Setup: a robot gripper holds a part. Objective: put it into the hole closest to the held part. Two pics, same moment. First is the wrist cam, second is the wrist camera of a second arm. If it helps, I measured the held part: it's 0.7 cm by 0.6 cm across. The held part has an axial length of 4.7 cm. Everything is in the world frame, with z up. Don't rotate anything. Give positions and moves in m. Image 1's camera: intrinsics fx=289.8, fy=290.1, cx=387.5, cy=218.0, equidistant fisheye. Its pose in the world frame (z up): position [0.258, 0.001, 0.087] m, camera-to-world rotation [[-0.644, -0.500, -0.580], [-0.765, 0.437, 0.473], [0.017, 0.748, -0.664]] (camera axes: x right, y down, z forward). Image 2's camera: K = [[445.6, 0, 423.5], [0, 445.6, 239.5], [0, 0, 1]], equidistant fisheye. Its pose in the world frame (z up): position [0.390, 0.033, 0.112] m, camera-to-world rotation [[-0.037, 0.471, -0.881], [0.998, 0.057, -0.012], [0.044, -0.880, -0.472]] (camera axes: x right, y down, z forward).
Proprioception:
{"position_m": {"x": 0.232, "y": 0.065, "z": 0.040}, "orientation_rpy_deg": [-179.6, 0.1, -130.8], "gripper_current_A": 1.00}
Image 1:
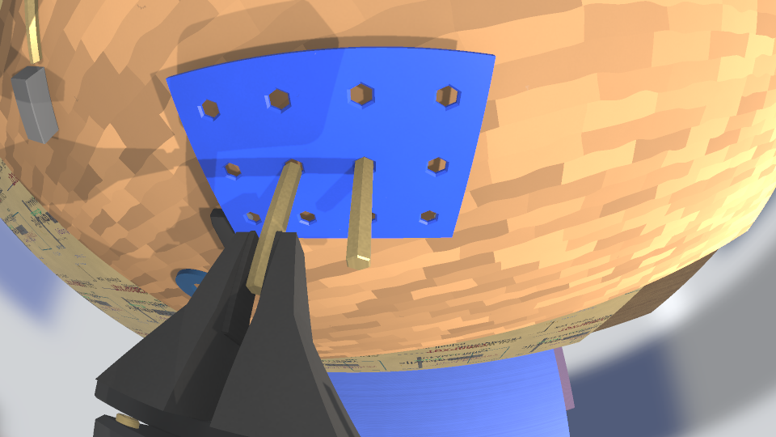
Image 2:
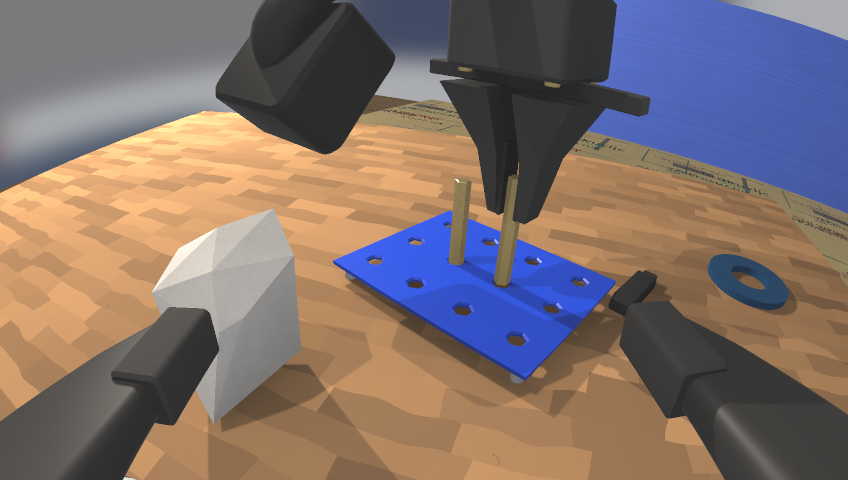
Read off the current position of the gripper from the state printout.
{"x": 0.232, "y": 0.065, "z": 0.040}
